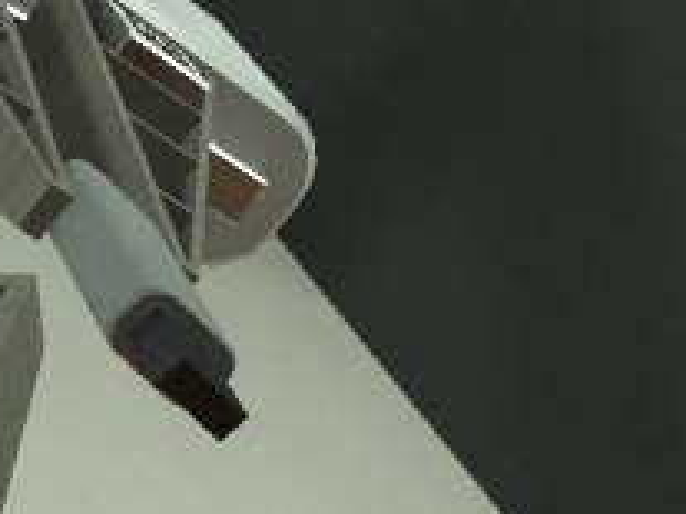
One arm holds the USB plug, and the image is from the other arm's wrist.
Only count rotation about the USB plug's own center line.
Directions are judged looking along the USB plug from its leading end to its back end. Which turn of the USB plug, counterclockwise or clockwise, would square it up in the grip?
Counterclockwise
